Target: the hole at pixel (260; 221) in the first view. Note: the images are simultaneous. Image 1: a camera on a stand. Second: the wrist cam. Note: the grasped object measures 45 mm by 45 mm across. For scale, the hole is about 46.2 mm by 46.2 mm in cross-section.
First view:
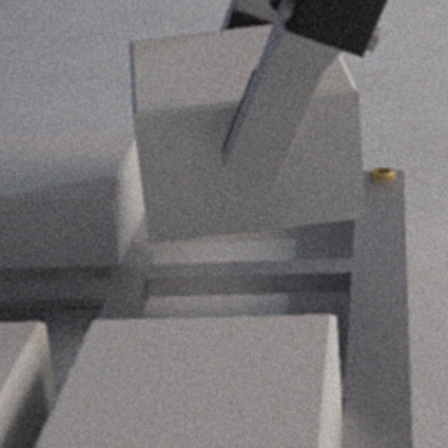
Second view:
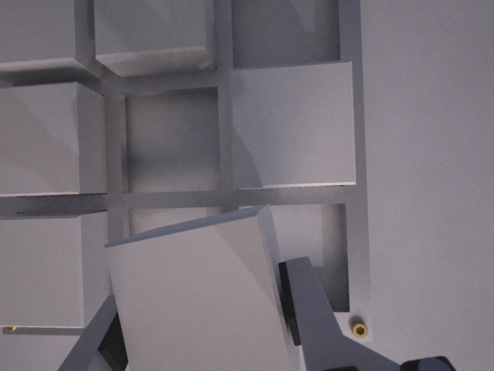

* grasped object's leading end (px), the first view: [247, 186]
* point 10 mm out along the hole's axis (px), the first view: [257, 183]
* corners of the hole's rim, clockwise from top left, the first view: [181, 190], [356, 183], [352, 258], [152, 264]
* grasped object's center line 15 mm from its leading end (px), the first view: [241, 124]
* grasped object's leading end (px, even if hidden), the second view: [223, 276]
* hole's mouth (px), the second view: [292, 258]
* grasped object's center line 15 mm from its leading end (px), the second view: [211, 292]
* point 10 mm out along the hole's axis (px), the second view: [294, 265]
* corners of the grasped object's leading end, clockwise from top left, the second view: [158, 230], [267, 206], [295, 326], [182, 341]
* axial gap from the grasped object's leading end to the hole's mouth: 20 mm
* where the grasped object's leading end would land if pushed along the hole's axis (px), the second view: [232, 260]
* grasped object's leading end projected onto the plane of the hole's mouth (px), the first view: [254, 267]

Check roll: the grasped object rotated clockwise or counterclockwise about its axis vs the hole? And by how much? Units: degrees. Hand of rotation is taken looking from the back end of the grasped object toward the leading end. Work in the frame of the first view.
11.0° counterclockwise

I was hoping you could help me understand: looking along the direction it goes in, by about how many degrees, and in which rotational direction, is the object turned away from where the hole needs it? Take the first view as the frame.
11.0° counterclockwise

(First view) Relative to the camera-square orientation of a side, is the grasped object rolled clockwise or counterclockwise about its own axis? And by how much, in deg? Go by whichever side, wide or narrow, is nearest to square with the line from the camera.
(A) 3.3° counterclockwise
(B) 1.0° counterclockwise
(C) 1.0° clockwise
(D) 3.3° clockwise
A

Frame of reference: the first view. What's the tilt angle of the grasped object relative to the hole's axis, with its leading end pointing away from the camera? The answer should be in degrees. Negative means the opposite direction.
+4.5

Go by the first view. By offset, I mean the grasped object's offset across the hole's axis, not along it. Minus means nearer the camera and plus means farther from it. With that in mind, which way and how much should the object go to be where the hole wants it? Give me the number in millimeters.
+27 mm

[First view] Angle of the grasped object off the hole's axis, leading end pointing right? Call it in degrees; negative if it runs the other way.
+0.4
